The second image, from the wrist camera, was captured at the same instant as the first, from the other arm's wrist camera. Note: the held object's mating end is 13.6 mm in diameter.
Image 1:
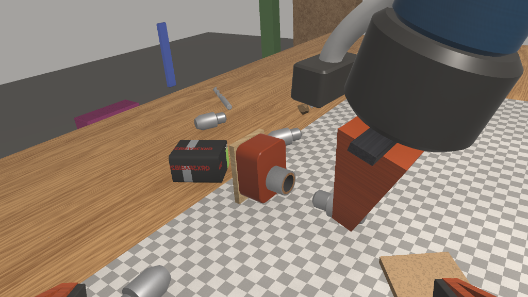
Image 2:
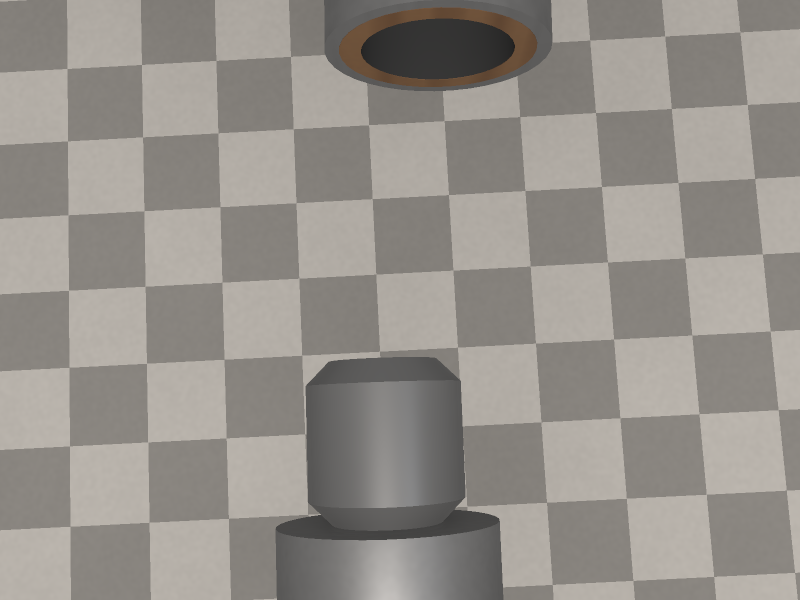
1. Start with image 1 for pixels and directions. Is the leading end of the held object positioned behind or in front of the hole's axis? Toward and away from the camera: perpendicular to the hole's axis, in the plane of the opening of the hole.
In front

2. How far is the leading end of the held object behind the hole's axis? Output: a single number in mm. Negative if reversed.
-4.3

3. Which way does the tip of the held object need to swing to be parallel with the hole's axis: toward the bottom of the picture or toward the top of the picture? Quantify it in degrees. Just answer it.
Up, 1°

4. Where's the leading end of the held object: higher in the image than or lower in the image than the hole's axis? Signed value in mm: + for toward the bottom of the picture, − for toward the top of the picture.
3.2

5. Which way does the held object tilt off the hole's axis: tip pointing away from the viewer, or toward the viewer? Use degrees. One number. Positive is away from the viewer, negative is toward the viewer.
-1
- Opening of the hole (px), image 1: (288, 183)
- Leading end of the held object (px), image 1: (315, 197)
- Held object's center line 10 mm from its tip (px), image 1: (327, 201)
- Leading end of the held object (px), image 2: (382, 360)
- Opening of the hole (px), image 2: (437, 51)
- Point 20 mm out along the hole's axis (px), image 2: (441, 266)
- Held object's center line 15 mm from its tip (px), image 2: (388, 534)
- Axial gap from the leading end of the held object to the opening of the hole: 28.3 mm
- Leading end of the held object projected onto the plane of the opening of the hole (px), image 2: (379, 51)
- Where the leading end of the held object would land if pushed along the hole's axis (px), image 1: (284, 186)
